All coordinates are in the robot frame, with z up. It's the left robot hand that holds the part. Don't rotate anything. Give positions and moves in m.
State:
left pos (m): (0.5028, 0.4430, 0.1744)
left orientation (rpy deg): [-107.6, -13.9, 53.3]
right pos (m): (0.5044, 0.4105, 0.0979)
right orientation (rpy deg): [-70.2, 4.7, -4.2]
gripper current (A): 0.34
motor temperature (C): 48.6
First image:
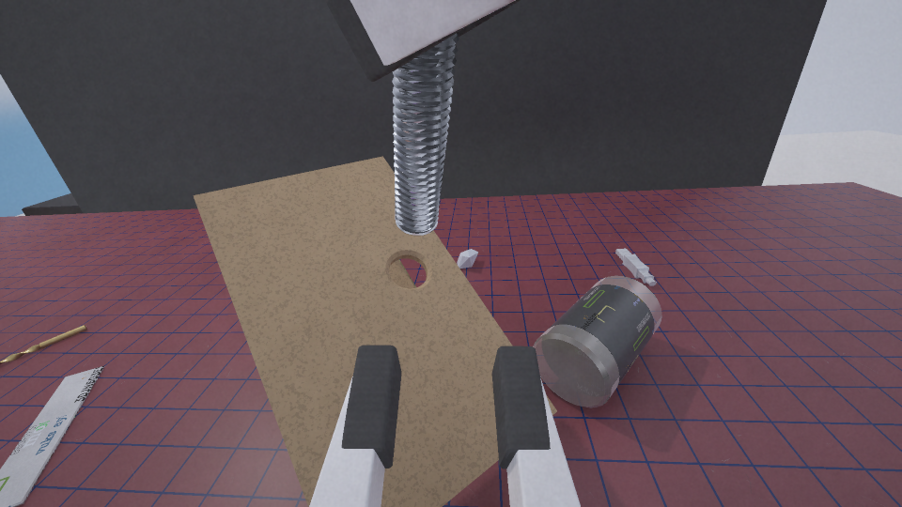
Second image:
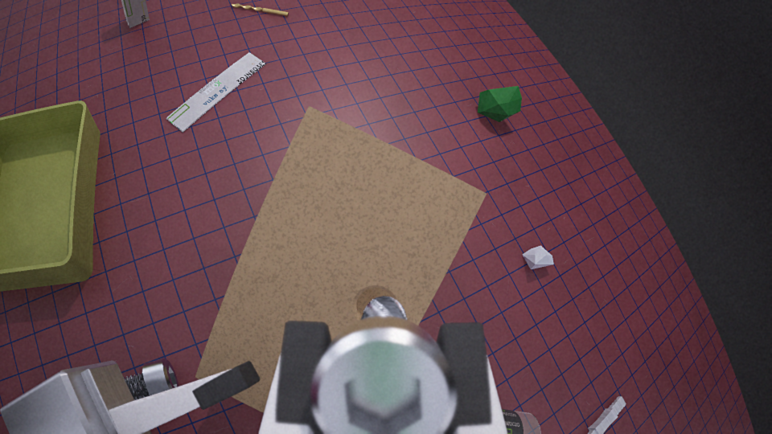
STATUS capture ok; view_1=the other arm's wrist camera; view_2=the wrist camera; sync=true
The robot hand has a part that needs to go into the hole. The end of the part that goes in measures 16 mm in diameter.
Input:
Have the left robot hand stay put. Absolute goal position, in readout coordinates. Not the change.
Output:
(0.5028, 0.4430, 0.1744)
